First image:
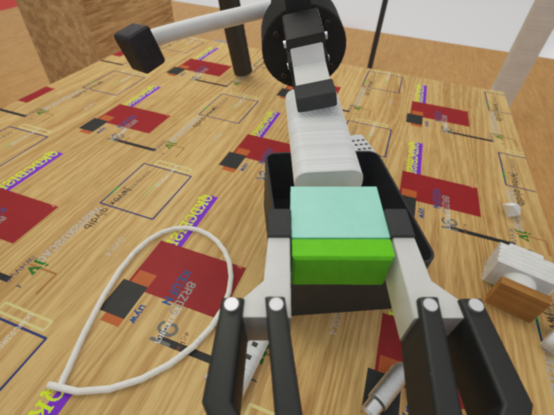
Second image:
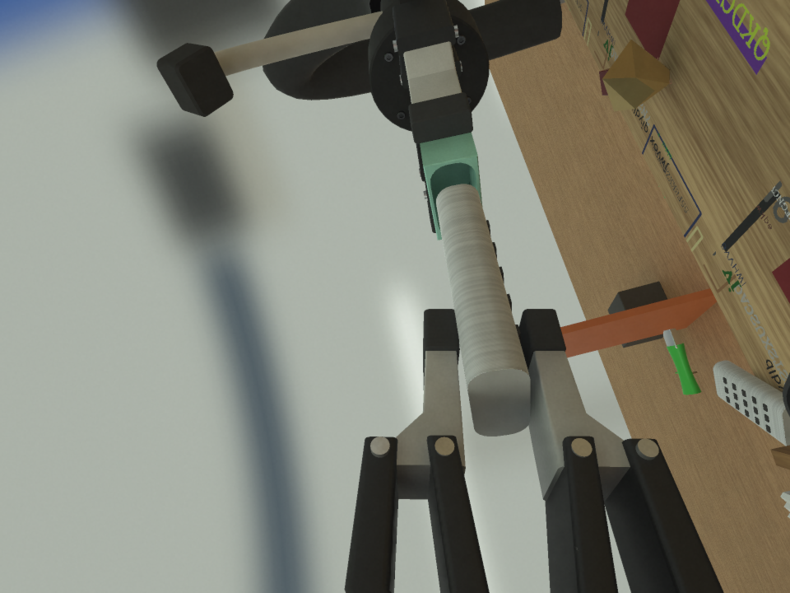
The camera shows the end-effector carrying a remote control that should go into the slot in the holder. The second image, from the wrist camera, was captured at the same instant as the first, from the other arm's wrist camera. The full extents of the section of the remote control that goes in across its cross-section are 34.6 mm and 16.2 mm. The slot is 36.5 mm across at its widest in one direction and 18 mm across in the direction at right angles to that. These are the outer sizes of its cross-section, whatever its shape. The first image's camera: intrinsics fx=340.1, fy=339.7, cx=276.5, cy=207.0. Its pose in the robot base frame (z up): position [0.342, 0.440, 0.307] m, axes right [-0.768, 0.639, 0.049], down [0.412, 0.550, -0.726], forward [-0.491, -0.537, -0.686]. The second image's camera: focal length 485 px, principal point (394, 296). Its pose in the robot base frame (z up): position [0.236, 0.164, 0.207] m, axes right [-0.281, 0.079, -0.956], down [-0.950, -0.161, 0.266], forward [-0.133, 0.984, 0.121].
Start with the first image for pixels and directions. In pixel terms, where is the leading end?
(328, 183)

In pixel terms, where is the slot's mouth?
(331, 201)

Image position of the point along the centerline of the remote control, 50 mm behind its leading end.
(316, 126)

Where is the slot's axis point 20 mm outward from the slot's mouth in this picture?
(327, 173)

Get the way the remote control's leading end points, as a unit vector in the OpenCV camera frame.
[0.04, 0.74, -0.68]

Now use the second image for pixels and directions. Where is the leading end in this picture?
(460, 222)

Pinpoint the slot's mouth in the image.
(456, 201)

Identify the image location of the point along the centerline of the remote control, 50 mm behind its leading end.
(481, 318)

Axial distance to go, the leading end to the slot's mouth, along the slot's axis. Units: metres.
0.013 m

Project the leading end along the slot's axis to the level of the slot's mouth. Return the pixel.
(456, 201)

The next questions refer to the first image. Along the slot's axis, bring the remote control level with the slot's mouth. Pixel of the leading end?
(331, 201)

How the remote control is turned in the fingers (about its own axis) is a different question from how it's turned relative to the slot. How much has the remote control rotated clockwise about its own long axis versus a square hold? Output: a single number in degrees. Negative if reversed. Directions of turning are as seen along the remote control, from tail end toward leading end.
-10

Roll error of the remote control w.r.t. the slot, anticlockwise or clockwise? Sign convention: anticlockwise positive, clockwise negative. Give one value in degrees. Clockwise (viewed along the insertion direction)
-1

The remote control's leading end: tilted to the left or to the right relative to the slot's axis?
right

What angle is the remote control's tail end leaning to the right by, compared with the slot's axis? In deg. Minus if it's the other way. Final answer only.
-3

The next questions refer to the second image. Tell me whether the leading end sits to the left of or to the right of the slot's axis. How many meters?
0.000 m
